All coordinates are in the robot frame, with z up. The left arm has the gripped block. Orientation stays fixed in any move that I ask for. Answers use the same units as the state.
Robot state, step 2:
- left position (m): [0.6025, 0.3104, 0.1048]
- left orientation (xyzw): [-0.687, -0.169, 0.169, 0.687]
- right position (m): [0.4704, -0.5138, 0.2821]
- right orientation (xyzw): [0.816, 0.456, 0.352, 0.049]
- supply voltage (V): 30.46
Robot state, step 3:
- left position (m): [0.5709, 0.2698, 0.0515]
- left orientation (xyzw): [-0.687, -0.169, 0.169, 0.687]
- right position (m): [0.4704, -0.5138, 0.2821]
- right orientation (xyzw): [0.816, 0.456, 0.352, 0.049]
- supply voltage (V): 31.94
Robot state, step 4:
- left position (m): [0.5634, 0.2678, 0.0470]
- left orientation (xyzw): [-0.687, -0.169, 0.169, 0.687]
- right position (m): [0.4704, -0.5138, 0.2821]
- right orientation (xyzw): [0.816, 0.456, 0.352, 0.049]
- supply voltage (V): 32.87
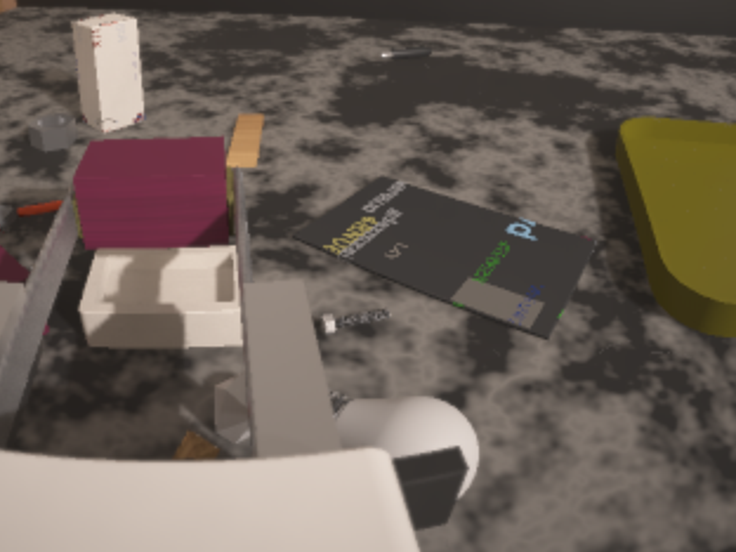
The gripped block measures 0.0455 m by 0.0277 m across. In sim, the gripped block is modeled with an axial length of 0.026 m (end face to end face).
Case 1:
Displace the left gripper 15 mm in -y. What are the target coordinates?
[0.5634, 0.2528, 0.0470]
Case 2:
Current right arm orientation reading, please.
[0.816, 0.456, 0.352, 0.049]
